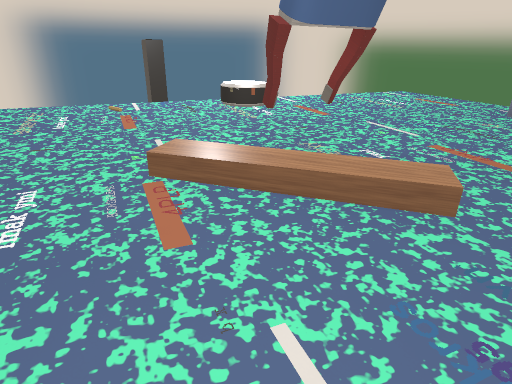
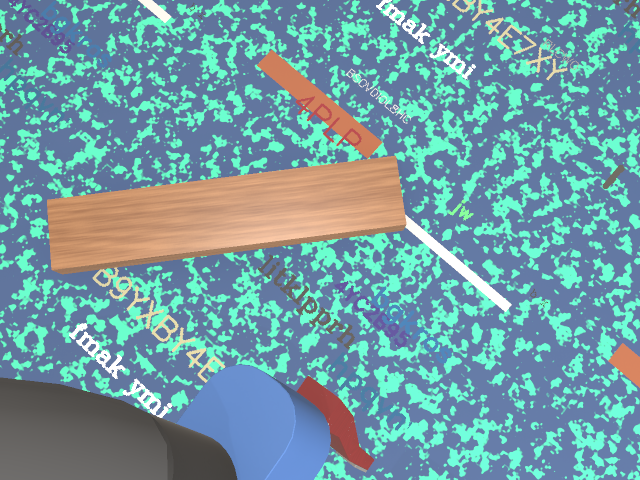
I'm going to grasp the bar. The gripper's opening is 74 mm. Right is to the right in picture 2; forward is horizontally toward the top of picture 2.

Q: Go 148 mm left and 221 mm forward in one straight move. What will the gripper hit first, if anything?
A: Nothing
